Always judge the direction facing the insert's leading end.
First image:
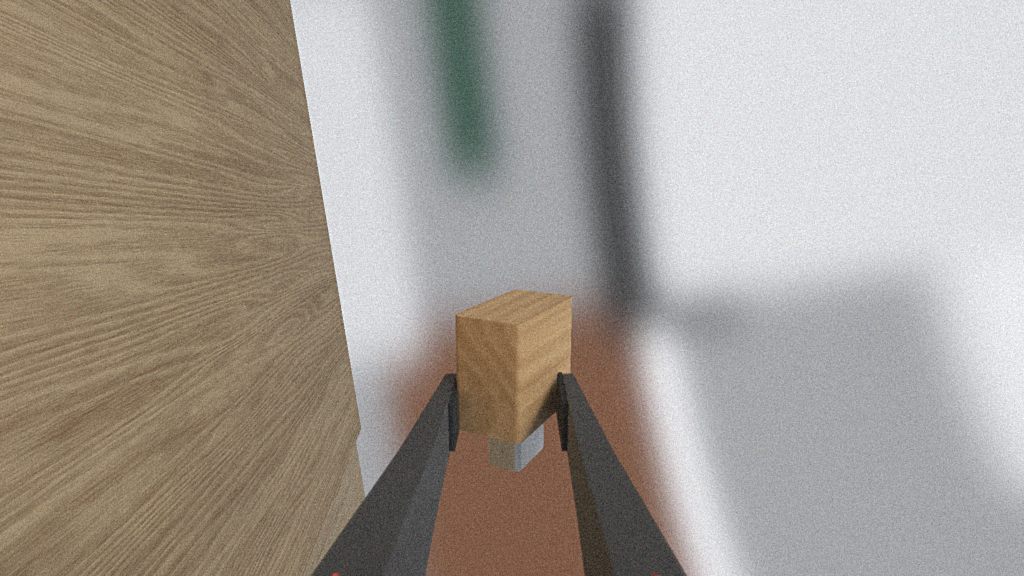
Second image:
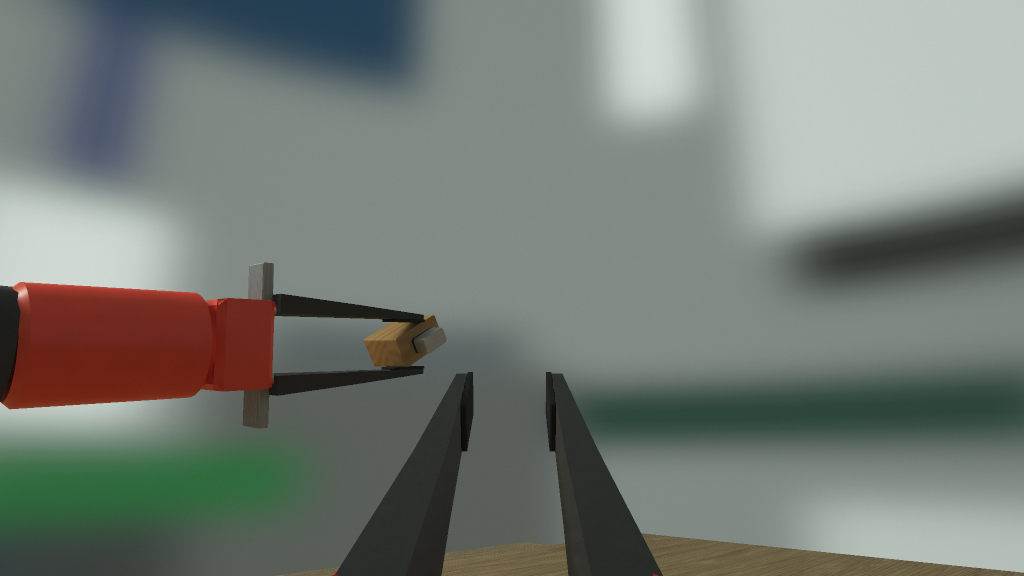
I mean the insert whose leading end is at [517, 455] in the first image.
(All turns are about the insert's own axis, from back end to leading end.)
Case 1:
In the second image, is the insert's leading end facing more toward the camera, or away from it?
Toward
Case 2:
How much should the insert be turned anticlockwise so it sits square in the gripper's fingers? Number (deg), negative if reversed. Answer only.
-27
